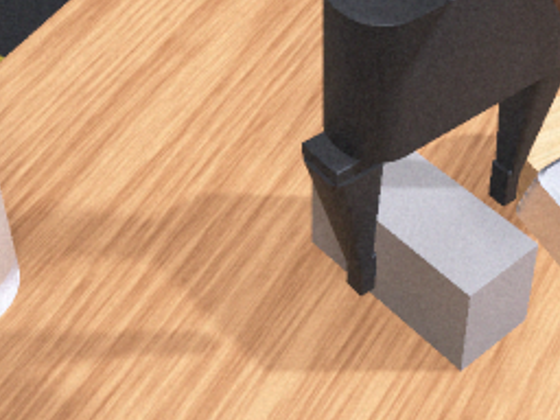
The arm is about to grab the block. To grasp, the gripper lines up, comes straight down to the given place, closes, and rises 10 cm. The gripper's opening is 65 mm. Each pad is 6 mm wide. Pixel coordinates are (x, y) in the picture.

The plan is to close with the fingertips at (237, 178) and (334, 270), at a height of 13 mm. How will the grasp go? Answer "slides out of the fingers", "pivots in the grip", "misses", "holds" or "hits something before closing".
misses
